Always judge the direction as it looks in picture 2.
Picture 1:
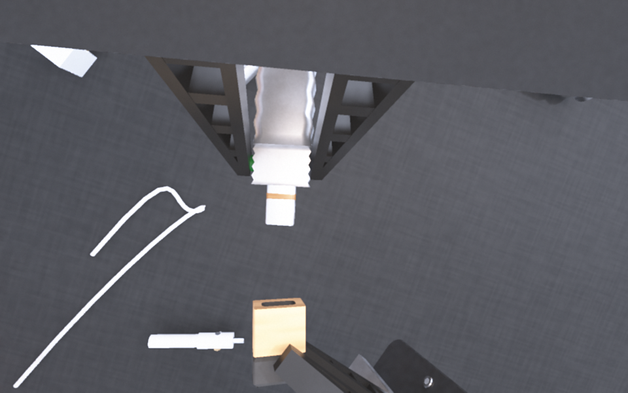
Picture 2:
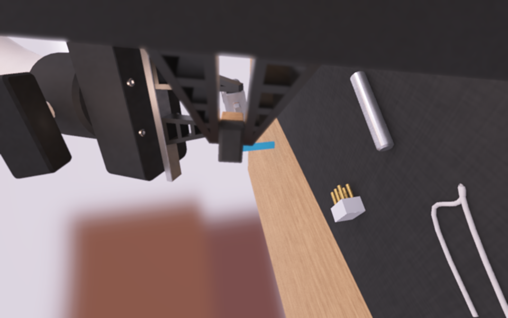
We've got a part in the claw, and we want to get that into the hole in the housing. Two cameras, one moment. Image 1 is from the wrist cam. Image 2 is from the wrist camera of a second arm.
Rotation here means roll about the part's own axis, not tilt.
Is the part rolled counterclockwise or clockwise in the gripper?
Counterclockwise
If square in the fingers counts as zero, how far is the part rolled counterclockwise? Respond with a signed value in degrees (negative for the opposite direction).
7.8
